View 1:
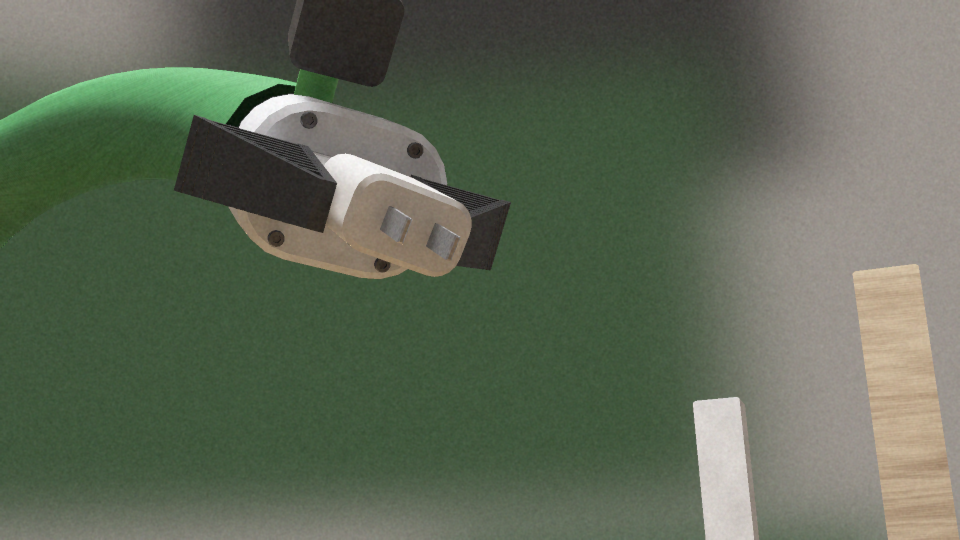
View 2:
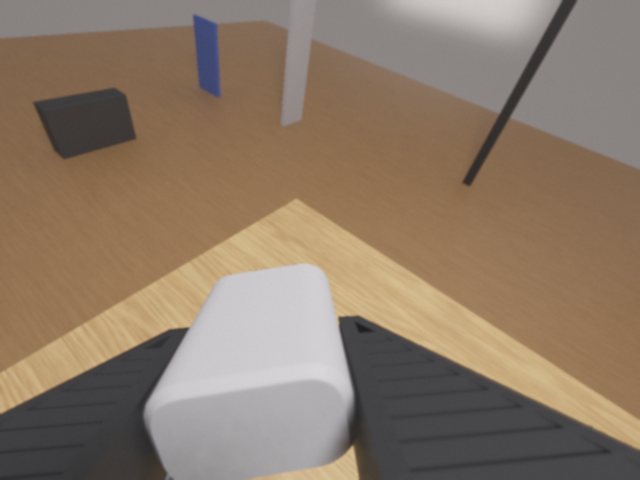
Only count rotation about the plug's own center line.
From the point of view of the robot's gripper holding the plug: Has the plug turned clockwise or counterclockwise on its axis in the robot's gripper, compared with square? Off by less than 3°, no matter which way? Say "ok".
counterclockwise
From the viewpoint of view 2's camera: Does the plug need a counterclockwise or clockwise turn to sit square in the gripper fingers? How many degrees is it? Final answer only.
clockwise, 5°
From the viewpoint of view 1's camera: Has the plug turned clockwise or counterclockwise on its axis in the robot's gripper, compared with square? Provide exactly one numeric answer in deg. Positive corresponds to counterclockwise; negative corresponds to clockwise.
-5
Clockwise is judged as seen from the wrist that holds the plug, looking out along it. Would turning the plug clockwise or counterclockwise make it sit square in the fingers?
clockwise
